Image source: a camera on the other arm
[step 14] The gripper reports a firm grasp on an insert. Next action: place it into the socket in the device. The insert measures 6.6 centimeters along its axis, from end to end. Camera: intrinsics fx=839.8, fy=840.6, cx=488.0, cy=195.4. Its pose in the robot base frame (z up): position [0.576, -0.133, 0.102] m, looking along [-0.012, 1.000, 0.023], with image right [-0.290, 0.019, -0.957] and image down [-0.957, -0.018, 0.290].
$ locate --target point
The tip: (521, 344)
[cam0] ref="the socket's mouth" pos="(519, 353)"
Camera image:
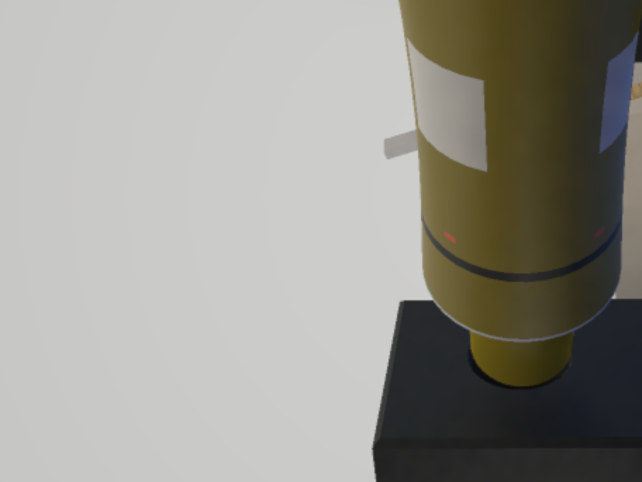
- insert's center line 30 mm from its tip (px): (520, 11)
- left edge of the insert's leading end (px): (470, 344)
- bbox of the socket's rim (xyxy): [468, 322, 570, 388]
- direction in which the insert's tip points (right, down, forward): [0.03, 0.70, 0.71]
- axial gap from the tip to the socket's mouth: 4 mm
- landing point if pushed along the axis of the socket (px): (521, 382)

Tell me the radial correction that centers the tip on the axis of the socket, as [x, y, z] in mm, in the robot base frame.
[1.6, 3.2, -0.4]

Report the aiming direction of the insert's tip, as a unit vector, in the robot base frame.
[-0.69, 0.70, 0.19]

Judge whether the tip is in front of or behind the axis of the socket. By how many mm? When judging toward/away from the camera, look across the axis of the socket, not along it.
in front, 4 mm

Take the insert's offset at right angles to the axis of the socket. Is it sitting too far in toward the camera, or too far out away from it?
Too far in toward the camera

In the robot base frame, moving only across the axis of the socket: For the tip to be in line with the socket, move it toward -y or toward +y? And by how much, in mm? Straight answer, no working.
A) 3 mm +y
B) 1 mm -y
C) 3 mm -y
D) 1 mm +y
A

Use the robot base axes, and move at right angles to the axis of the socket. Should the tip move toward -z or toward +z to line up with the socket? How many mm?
0 mm

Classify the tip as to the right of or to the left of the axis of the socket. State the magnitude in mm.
0 mm

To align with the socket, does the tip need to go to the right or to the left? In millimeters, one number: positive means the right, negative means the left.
0

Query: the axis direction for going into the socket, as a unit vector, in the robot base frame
[-0.85, 0.46, 0.25]

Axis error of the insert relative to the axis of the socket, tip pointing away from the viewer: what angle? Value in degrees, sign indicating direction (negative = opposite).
+17

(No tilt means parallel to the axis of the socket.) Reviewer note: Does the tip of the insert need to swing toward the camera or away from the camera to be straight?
The tip needs to swing 17° toward the camera.
